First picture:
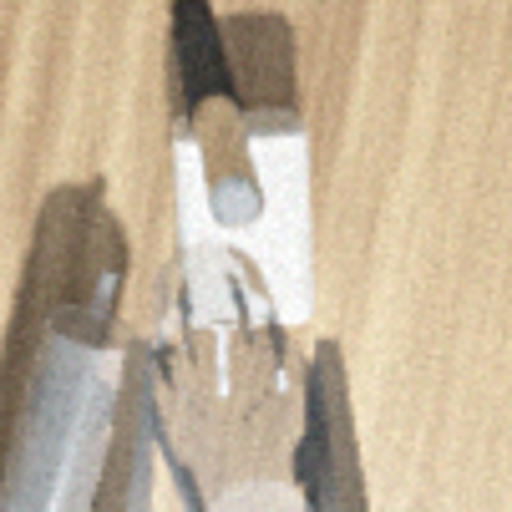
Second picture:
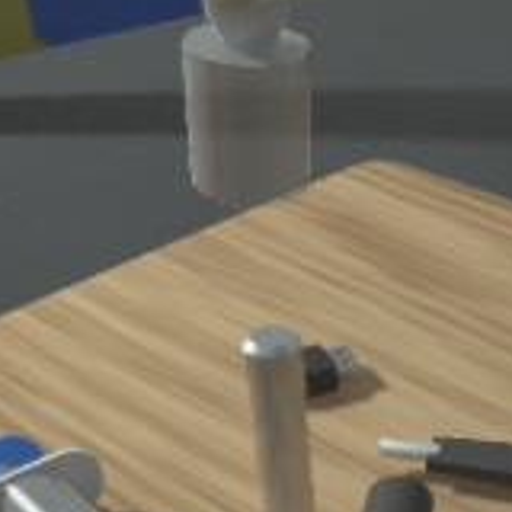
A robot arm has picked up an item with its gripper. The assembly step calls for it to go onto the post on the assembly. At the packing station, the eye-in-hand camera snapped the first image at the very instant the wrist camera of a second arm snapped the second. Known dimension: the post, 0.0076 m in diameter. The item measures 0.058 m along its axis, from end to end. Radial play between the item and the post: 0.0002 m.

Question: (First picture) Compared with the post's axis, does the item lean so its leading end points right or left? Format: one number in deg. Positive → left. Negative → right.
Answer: 1
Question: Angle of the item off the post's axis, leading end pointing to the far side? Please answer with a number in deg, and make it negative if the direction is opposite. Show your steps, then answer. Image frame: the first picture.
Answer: If it were straight, the item would be seen about 24° from end-on
It's seen about 19° from end-on
Its back end leans 24 - 19 = 5° to the near side, so its leading end points to the far side
Answer: 5
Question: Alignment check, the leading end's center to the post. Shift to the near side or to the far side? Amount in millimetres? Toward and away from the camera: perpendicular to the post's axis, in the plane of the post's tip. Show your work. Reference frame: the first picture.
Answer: The first picture: leading end at (210, 297), post at (237, 205)
The second picture: leading end at (251, 181), post at (271, 336)
Let g be the gap along the axis, d the offset away from the first picture's camera, and s the offset to the right in the first picture
s ≈ -5.6 mm
In the first picture it looks 9.9 mm out along the axis: 0.35 g + 0.94 d + 0.04 s = 9.9
In the second picture it looks 19.2 mm out along the axis: 0.86 g + 0.25 d - 0.45 s = 19.2
Solving: g = 18.2 mm, d = 4.0 mm
Answer: Near side, 4.0 mm
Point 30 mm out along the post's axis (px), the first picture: (259, 297)
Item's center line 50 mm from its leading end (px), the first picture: (249, 488)
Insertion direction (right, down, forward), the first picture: [-0.08, -0.22, 0.97]
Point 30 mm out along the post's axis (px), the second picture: (249, 107)
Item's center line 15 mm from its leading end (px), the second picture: (247, 61)
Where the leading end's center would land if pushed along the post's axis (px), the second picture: (264, 310)
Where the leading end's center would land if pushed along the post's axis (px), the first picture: (201, 240)
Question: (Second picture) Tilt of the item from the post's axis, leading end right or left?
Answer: Left
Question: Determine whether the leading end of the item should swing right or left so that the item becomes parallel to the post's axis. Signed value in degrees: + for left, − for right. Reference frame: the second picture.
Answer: -4
